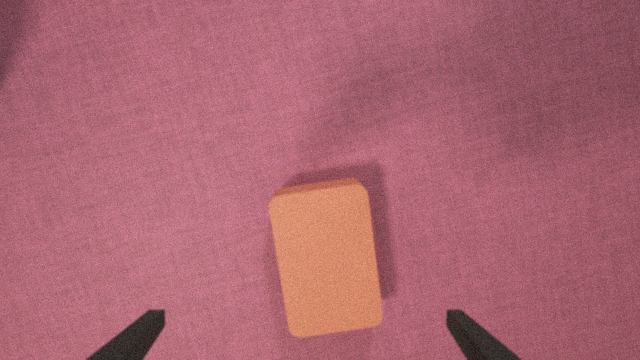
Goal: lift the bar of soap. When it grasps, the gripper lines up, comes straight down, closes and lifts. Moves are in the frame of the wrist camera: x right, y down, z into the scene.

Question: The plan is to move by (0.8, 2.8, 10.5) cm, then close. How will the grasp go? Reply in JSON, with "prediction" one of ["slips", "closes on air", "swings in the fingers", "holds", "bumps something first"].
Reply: {"prediction": "holds"}

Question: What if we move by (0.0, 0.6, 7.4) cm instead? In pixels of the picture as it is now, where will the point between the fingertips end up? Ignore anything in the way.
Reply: (311, 277)

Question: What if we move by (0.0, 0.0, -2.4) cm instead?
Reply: (304, 348)

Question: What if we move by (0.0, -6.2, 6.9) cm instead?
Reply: (311, 152)

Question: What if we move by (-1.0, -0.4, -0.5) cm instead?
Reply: (276, 311)

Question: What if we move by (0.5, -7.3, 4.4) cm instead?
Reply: (322, 125)
